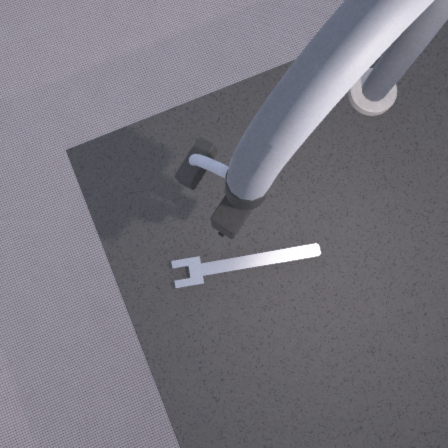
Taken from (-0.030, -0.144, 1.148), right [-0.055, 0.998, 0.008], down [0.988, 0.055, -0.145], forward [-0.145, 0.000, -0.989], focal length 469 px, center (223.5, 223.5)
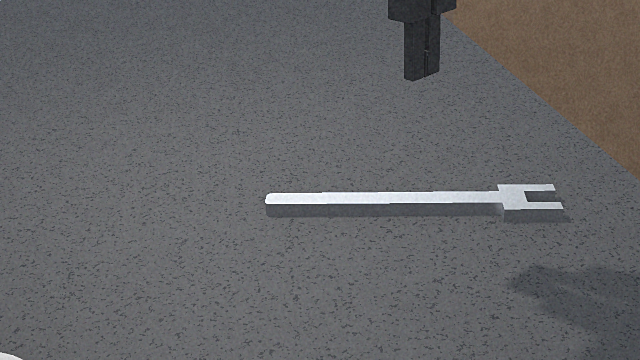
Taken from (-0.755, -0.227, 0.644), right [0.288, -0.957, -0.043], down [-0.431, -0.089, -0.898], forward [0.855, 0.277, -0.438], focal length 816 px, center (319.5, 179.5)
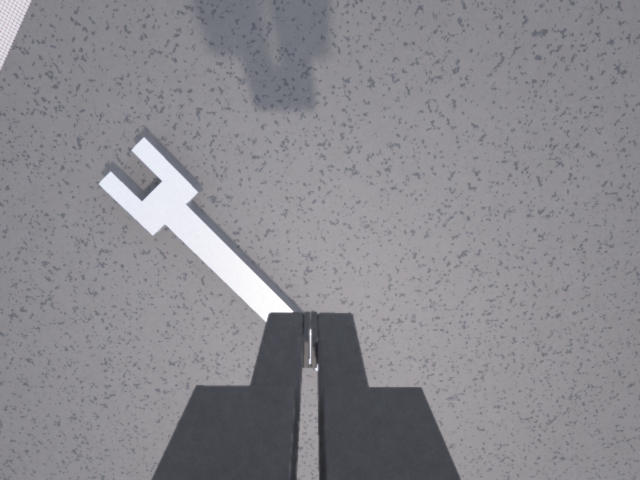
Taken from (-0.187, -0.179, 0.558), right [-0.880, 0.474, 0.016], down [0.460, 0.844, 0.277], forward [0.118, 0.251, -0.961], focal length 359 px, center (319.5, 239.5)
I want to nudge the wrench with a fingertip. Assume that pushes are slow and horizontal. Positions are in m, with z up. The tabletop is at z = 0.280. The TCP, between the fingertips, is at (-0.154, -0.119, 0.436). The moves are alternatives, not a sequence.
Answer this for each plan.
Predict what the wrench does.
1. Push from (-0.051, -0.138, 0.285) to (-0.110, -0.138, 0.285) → It slides, and turns clockwise by about 20° (seen from above).
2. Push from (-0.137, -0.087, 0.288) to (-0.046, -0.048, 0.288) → It slides, and turns clockwise by about 30° (seen from above).
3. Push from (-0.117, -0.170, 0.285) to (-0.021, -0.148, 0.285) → It slides, and turns counterclockwise by about 30° (seen from above).
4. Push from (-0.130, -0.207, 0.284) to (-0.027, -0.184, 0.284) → It slides, and turns counterclockwise by about 25° (seen from above).
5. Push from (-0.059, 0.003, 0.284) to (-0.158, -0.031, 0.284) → It slides, and turns counterclockwise by about 25° (seen from above).
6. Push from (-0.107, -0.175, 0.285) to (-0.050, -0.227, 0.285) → It slides, and turns counterclockwise by about 20° (seen from above).
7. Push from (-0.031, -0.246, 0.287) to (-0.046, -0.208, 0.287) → It slides along with almost no turn.
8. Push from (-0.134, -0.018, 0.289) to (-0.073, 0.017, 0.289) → It slides, and turns clockwise by about 20° (seen from above).
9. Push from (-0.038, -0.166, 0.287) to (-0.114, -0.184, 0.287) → It slides, and turns clockwise by about 25° (seen from above).
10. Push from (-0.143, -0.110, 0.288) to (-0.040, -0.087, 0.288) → It slides, and turns clockwise by about 30° (seen from above).
